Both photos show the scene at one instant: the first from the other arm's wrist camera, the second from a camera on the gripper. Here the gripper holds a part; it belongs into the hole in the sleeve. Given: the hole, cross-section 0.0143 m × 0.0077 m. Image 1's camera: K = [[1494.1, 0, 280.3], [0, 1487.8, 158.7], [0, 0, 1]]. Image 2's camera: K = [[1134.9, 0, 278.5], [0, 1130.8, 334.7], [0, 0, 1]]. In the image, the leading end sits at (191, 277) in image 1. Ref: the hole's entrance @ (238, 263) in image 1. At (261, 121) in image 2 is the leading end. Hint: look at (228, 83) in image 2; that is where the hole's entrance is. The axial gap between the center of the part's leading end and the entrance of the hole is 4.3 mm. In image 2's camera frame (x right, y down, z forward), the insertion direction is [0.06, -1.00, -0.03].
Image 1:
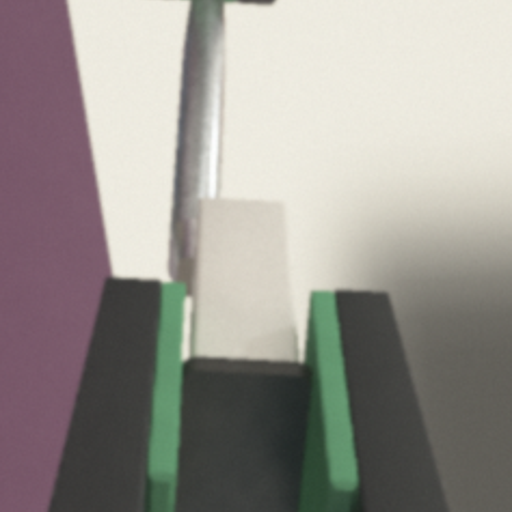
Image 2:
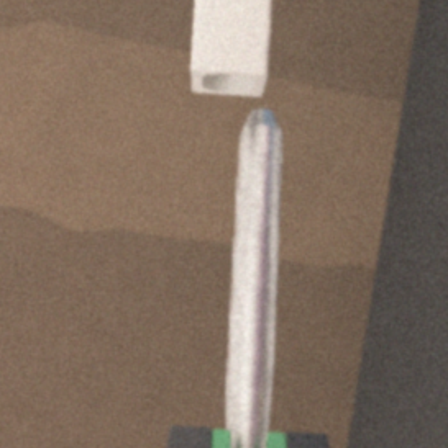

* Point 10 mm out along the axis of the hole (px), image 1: (237, 224)
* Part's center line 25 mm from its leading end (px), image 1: (199, 137)
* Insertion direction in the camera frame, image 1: [0.03, 0.42, -0.91]
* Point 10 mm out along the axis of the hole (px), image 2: (224, 153)
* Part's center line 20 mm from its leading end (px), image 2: (255, 245)
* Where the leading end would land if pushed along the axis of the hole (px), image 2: (263, 92)
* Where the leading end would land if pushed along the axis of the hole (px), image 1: (190, 295)

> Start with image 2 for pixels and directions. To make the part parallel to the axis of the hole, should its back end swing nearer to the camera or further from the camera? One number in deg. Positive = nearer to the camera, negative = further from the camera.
-19

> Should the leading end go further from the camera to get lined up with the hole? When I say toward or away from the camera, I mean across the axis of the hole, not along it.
No

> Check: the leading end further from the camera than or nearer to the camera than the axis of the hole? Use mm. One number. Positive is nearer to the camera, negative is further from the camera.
-4.8

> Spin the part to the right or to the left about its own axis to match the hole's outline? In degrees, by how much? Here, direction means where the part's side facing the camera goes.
0 deg

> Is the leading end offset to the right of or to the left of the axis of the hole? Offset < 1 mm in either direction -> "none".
Right

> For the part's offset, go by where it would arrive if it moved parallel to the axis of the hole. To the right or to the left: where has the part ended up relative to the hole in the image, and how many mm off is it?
To the right, 5.2 mm
